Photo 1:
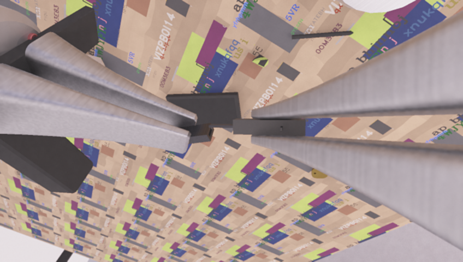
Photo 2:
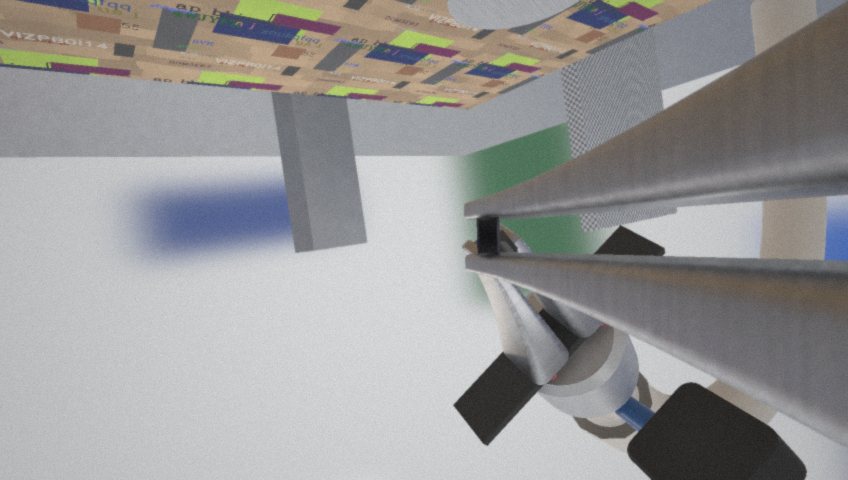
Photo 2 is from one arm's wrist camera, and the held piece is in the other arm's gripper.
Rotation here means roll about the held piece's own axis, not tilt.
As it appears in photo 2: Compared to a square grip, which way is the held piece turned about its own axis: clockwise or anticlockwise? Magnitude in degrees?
Clockwise, 7°
